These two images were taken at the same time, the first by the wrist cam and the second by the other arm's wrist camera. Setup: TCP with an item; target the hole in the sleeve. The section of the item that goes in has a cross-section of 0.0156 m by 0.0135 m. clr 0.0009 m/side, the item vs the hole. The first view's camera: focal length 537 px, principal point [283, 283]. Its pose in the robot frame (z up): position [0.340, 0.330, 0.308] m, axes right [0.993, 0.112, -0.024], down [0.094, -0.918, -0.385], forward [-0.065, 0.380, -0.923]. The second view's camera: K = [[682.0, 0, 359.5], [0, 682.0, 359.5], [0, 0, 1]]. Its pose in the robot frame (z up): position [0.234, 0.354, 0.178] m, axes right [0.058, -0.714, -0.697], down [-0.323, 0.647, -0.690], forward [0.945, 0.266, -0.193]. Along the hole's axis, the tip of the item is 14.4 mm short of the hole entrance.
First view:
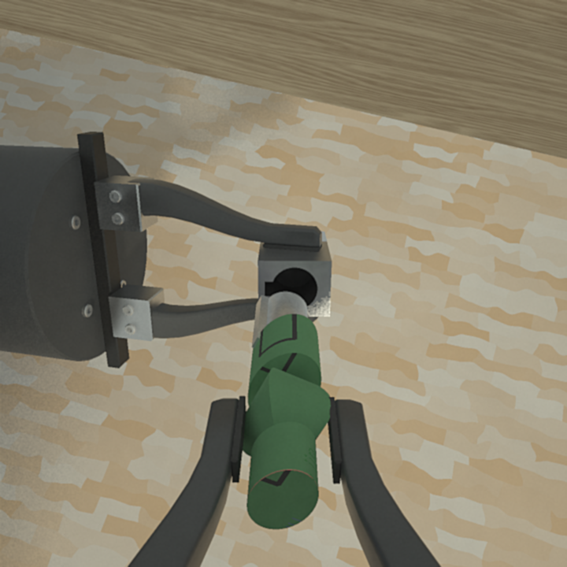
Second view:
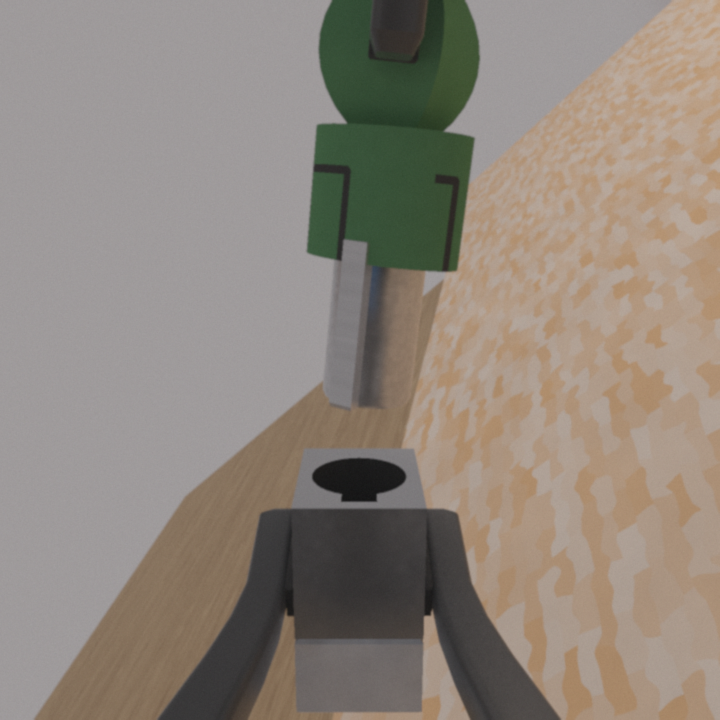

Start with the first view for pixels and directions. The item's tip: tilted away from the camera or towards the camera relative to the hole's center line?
Towards
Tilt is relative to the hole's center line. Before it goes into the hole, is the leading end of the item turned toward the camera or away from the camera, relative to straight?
toward
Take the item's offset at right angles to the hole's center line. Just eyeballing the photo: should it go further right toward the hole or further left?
It should go further right.
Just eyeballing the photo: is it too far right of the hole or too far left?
It's too far left.
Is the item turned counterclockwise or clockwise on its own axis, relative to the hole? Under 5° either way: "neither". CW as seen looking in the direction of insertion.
Clockwise
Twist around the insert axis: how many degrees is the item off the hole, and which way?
26°, clockwise
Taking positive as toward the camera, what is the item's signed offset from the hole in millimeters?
-1 mm
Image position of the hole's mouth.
[294, 289]
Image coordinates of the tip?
[285, 310]
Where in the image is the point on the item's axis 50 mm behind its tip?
[283, 422]
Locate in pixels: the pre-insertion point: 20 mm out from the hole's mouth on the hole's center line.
[295, 314]
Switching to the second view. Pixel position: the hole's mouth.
[359, 475]
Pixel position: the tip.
[366, 395]
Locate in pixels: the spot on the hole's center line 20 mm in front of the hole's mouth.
[359, 355]
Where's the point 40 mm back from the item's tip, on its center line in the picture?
[394, 121]
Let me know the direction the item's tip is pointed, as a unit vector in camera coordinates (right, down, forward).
[-0.10, 0.97, 0.24]
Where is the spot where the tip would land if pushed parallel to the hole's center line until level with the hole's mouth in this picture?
[365, 482]
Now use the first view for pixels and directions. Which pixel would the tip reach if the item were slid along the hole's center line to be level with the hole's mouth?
[285, 292]
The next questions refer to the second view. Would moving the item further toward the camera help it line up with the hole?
No
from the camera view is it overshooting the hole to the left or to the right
to the right
